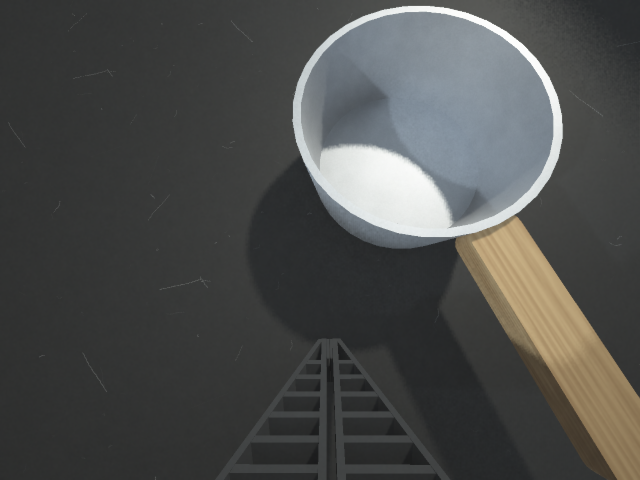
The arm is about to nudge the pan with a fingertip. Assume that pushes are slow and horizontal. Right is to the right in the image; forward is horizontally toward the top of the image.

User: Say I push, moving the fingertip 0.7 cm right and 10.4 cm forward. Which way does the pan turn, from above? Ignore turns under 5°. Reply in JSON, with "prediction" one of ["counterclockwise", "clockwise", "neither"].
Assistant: {"prediction": "clockwise"}

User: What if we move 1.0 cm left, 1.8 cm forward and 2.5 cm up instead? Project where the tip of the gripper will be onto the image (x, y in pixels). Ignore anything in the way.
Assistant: [307, 313]
